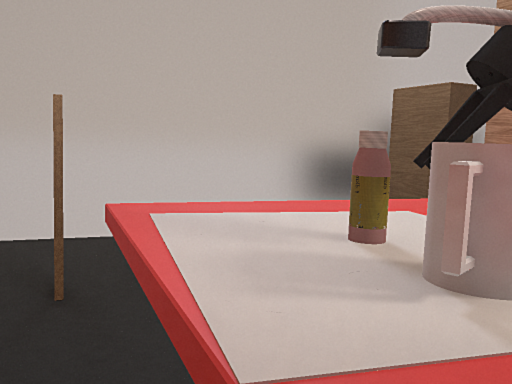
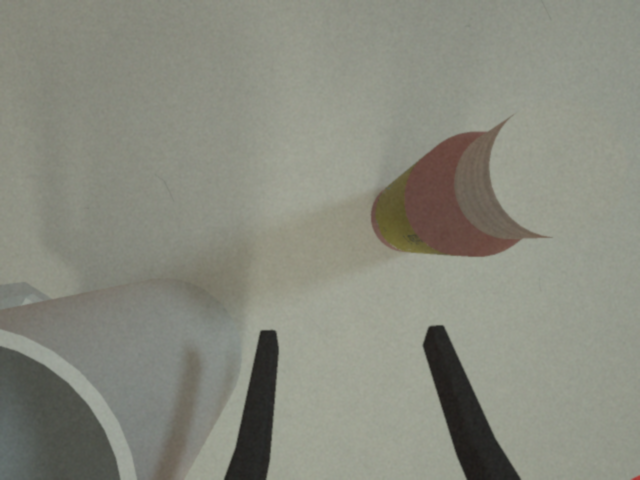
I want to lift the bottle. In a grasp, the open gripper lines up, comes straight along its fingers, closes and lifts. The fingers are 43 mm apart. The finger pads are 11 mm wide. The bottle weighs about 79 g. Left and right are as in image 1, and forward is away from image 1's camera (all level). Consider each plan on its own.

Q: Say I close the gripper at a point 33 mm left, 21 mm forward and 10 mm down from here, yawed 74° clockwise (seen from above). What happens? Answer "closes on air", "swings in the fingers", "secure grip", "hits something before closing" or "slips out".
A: closes on air

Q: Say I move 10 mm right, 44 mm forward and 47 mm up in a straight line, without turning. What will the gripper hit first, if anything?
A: Nothing

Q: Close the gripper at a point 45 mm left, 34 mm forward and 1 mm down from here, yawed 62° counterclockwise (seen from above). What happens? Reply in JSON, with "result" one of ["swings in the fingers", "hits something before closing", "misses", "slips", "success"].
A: {"result": "success"}

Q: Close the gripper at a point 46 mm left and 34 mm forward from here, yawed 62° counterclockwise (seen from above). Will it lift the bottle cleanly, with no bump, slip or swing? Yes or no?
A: Yes

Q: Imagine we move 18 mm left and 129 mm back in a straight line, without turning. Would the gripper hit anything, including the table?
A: Yes.

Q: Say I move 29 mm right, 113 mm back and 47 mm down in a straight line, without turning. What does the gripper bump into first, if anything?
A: The mug
